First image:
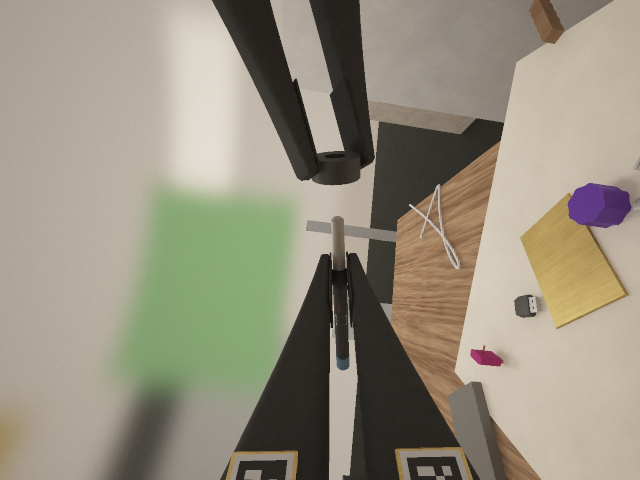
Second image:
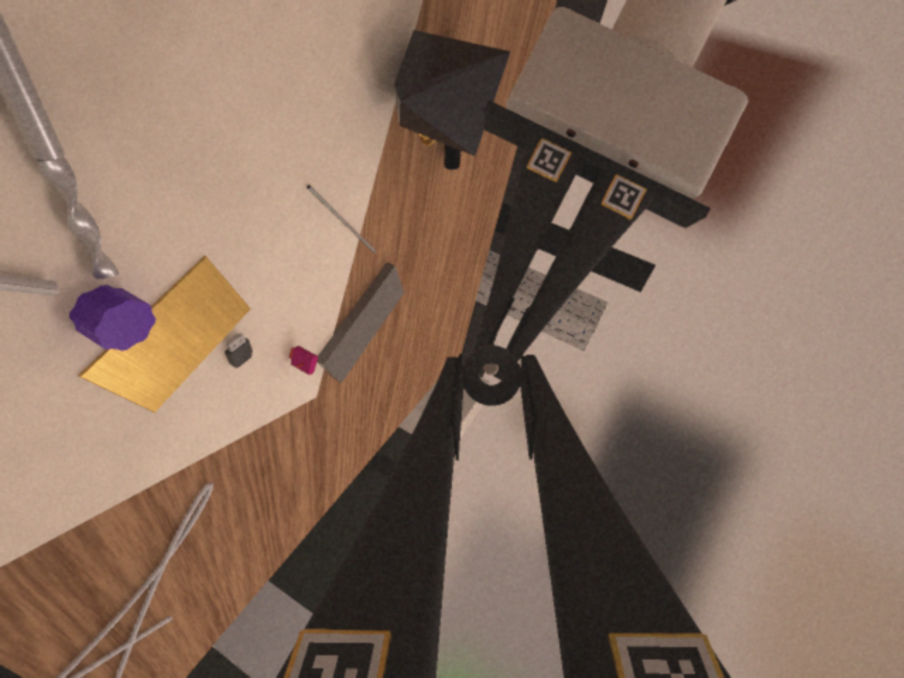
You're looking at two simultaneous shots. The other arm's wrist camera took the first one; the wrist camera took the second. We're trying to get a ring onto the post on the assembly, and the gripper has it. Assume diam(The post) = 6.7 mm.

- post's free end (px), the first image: [337, 217]
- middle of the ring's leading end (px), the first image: [335, 178]
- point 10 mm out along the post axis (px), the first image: [336, 198]
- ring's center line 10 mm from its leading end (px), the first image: [335, 157]
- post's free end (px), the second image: [491, 368]
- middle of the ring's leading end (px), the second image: [491, 373]
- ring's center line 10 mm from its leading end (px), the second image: [491, 376]
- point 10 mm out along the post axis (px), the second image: [491, 370]
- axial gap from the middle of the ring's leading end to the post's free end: 20.4 mm
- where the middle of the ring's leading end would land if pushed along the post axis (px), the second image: [491, 367]
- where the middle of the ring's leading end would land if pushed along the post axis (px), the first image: [337, 217]
